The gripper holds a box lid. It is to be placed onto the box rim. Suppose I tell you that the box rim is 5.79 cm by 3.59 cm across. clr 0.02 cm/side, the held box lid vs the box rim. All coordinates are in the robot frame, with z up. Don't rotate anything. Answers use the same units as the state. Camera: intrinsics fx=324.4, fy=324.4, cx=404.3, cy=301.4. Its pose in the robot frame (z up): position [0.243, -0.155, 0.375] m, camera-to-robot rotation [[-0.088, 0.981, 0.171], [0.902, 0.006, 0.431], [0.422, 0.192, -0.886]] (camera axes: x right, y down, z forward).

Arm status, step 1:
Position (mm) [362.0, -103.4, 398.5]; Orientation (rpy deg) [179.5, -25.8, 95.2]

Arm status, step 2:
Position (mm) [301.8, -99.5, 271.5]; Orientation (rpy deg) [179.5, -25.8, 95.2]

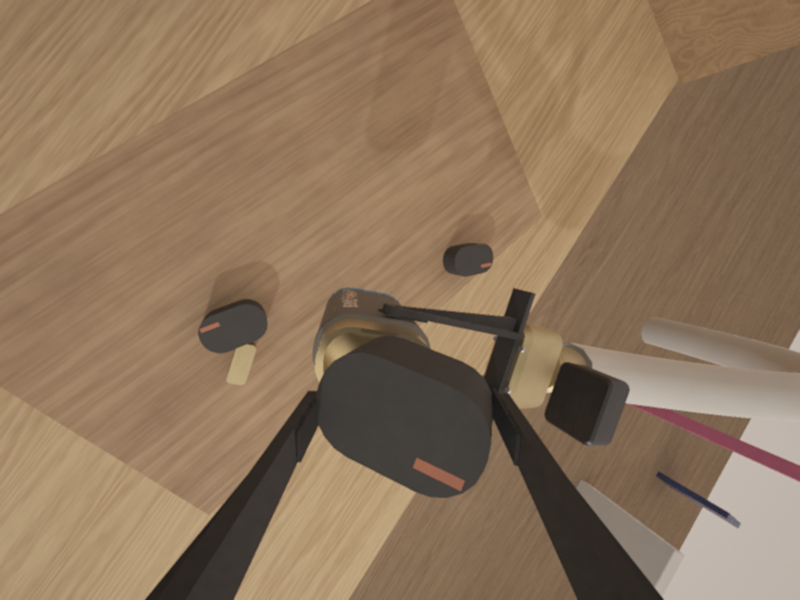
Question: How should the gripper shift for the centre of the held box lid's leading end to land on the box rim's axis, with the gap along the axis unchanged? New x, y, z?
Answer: [301.3, -114.1, 267.5]
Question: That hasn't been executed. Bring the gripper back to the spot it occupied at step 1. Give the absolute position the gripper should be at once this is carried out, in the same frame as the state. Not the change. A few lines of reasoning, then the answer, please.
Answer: Now at [301.8, -99.5, 271.5]
Move by [60.2, -3.9, 127.0]
x: 301.8 + 60.2 = 362.0
y: -99.5 - 3.9 = -103.4
z: 271.5 + 127.0 = 398.5
So: [362.0, -103.4, 398.5]
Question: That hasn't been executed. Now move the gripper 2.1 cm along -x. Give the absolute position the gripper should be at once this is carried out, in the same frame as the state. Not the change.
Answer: [280.8, -99.5, 271.5]
